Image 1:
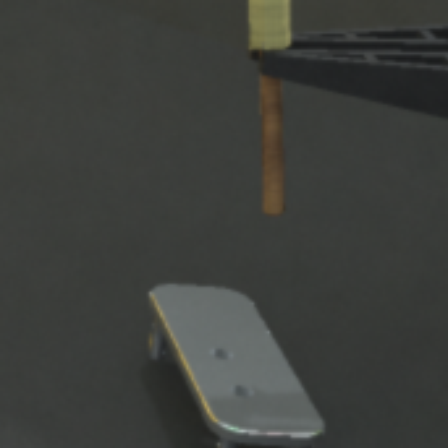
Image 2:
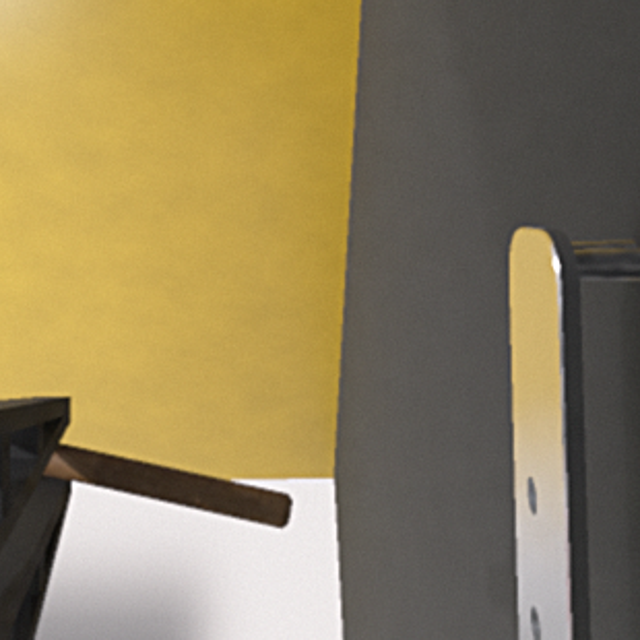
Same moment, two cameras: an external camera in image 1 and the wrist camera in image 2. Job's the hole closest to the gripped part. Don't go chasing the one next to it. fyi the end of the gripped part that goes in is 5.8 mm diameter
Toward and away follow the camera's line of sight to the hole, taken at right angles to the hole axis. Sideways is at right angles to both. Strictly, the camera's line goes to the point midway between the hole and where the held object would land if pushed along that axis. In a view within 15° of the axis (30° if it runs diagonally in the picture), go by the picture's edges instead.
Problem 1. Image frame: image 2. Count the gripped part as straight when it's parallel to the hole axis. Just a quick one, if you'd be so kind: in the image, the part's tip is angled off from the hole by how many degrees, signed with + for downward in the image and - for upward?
+12°

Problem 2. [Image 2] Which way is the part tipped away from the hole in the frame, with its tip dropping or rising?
dropping

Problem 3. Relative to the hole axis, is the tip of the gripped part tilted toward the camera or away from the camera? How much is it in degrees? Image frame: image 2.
5 deg toward

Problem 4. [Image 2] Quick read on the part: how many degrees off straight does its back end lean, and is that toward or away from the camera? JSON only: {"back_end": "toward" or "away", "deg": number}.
{"back_end": "away", "deg": 5}

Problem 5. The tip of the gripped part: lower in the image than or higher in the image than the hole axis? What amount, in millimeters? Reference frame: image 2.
2.4 mm lower

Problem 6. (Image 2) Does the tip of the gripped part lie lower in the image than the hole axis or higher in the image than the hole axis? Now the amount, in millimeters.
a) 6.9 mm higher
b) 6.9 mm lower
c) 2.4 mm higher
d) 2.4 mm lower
d

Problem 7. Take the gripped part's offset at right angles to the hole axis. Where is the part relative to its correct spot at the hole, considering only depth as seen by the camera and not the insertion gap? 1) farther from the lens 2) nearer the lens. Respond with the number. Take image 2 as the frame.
2
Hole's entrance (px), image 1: (221, 354)
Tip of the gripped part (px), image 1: (274, 214)
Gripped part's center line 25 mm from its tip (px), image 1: (272, 124)
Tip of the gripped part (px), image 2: (290, 512)
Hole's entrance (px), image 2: (532, 495)
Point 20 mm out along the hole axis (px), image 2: (418, 496)
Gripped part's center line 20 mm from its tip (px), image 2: (177, 486)
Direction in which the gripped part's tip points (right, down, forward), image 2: [0.97, 0.15, -0.18]
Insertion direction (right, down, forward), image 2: [1.00, -0.02, -0.02]
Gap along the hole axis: 42.8 mm
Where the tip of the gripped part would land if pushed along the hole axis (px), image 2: (544, 510)
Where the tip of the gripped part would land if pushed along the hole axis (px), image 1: (248, 355)

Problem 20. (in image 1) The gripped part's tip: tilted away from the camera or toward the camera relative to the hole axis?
Toward
